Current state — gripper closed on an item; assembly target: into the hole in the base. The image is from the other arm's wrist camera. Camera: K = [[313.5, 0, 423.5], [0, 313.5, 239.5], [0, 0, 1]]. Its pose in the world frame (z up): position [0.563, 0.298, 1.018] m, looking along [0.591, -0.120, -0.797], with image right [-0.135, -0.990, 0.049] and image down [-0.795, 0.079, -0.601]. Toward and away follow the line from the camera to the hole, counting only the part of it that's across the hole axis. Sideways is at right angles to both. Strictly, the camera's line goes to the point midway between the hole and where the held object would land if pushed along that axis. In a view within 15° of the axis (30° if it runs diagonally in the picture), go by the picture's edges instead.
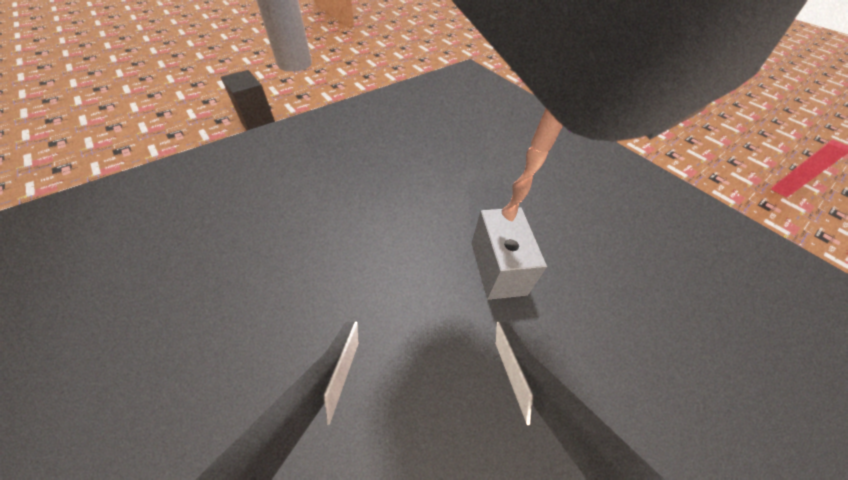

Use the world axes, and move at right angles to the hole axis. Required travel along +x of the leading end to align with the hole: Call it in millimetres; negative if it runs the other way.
-12.7
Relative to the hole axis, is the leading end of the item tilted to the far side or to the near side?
far side
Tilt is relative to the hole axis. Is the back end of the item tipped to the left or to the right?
right
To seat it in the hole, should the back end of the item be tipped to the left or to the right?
left
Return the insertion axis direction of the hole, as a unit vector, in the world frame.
[0.00, 0.00, -1.00]
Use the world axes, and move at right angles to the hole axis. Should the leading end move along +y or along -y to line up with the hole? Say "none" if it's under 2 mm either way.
-y
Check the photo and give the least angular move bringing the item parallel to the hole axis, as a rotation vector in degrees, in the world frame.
[1, 6, 0]
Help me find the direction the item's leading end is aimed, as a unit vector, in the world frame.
[0.10, -0.02, -0.99]
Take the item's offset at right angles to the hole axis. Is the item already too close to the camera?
No
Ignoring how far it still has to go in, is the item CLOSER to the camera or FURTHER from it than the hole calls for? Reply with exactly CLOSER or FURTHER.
FURTHER
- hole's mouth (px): (511, 245)
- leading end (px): (507, 216)
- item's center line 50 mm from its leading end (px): (530, 168)
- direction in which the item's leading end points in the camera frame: [-0.05, 0.51, 0.86]
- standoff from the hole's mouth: 19.7 mm
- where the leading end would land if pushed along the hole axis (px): (500, 232)
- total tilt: 6°
